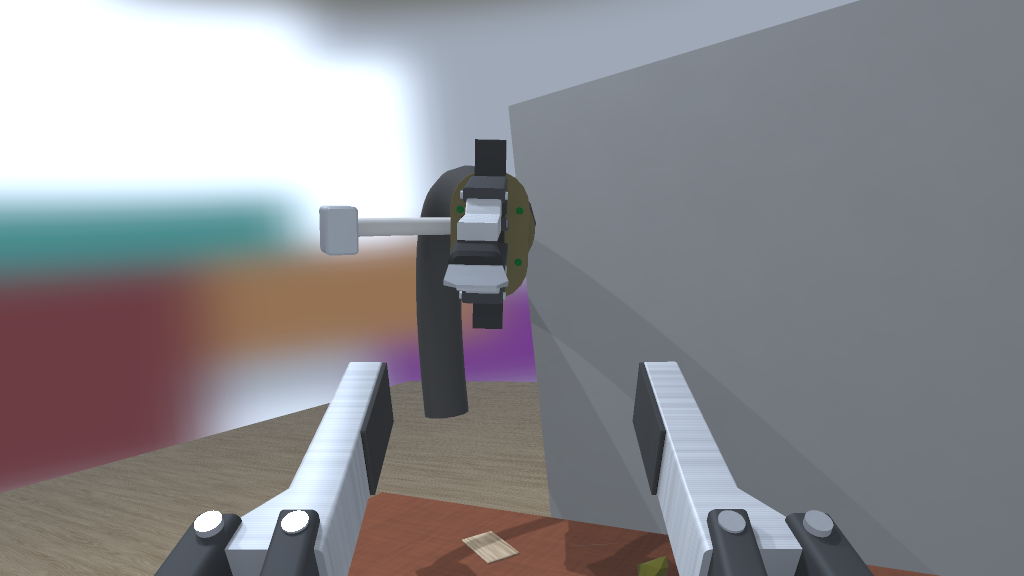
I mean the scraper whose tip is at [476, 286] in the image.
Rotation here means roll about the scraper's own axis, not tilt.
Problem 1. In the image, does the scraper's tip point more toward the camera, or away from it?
Toward
